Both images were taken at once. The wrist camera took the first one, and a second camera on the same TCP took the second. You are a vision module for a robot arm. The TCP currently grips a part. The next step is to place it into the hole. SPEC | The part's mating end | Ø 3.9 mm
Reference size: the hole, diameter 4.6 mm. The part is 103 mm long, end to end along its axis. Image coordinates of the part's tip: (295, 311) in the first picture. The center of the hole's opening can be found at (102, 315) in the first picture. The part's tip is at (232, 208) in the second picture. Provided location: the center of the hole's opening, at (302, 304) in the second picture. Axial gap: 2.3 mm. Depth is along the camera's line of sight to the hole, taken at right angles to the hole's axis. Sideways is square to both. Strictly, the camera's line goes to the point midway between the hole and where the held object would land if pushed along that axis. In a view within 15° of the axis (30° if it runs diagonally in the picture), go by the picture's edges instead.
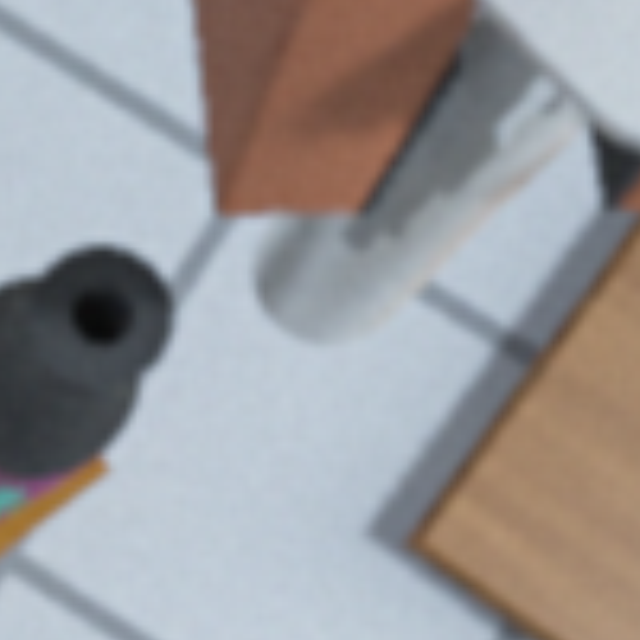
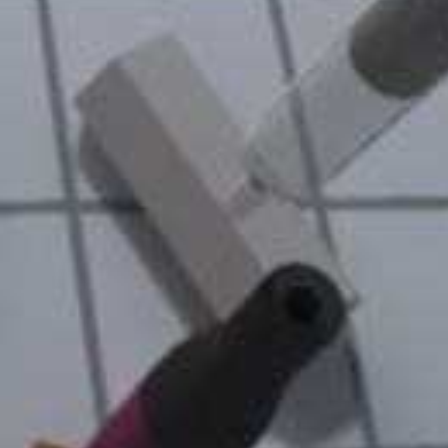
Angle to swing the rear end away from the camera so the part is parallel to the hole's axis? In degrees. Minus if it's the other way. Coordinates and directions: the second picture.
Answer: 2

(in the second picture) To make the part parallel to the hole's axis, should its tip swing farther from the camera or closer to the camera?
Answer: closer

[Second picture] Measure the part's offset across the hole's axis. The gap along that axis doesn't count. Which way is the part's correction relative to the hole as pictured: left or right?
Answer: Right

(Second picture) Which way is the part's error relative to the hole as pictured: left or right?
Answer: Left

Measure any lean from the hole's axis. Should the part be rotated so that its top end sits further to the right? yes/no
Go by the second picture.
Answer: no

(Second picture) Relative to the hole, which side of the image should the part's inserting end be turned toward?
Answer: Right

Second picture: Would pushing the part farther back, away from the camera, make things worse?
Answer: Yes

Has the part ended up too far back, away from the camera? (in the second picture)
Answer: Yes

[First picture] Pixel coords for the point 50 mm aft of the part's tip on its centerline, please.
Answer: (429, 146)

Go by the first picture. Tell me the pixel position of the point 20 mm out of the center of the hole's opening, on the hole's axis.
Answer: (150, 269)

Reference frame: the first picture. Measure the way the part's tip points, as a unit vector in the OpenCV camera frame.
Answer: [0.10, 0.15, 0.98]

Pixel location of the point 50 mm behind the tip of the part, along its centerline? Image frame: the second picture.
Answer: (438, 11)

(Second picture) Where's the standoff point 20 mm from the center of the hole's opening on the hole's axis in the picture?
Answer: (373, 232)

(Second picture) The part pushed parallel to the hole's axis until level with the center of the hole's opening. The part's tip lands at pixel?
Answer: (225, 217)

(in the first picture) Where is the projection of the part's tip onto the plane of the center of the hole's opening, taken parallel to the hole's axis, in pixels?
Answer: (288, 316)

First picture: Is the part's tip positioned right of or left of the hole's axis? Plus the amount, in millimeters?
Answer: right, 13.4 mm
